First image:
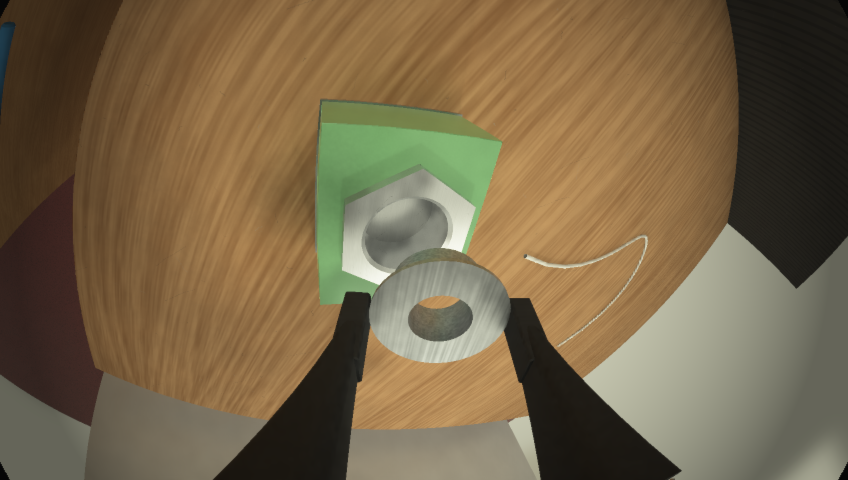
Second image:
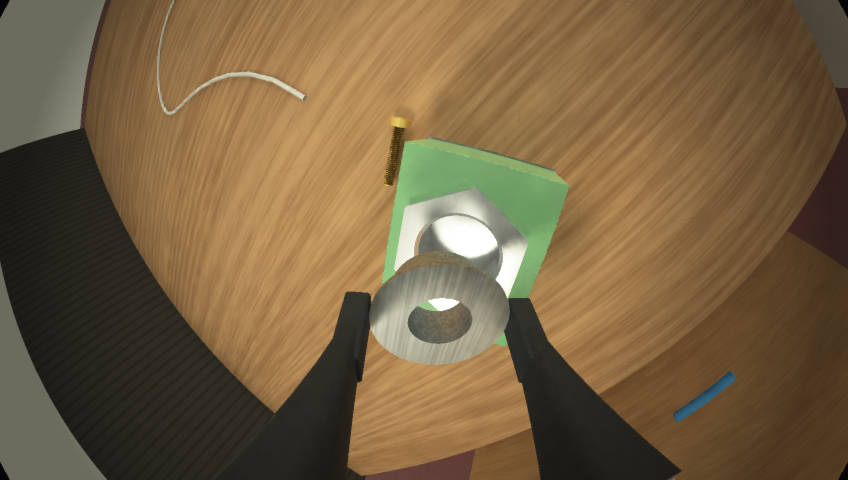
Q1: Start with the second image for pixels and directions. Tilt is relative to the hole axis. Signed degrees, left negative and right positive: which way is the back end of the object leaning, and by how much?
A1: +18°

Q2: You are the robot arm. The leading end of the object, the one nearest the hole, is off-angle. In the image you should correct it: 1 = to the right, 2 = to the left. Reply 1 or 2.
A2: 1

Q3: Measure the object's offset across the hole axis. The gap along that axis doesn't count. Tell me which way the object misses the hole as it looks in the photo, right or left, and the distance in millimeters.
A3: Left, 2 millimeters

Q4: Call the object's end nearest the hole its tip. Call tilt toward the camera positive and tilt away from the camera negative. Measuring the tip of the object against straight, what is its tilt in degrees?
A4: +3°
